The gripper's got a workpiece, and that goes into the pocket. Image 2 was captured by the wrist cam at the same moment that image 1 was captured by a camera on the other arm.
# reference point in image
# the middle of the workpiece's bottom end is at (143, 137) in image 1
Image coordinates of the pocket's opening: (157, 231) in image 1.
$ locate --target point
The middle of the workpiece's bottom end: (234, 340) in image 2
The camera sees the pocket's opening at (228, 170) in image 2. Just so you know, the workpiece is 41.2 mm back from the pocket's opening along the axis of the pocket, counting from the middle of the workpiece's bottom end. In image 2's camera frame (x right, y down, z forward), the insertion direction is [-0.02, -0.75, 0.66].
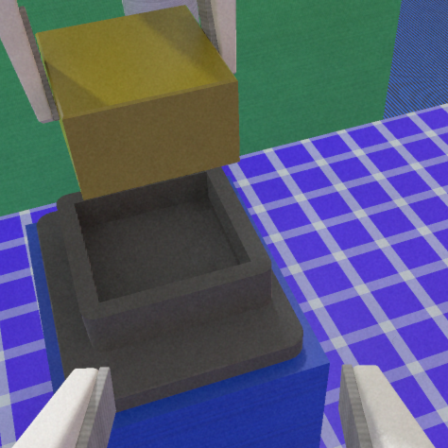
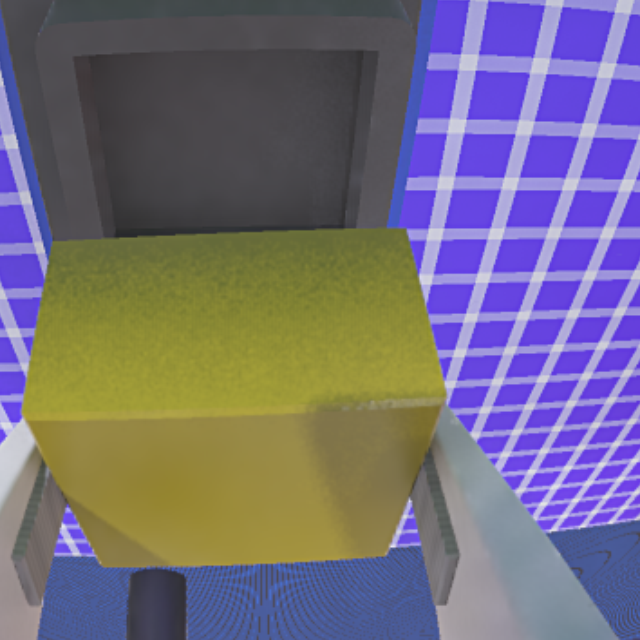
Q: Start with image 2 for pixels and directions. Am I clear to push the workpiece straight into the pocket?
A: Yes. It's lined up and straight, so slide it straight in.
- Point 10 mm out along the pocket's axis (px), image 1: (154, 210)
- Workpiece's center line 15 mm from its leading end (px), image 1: (137, 95)
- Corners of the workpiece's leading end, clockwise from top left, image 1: (59, 113), (191, 85), (237, 162), (85, 200)
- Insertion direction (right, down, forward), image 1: [0.04, 0.67, 0.74]
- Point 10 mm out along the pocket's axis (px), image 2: (228, 204)
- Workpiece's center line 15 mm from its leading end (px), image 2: (236, 422)
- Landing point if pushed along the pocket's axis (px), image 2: (231, 174)
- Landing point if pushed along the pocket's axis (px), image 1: (160, 232)
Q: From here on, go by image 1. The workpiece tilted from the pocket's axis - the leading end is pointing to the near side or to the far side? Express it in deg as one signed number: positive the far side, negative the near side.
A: 1
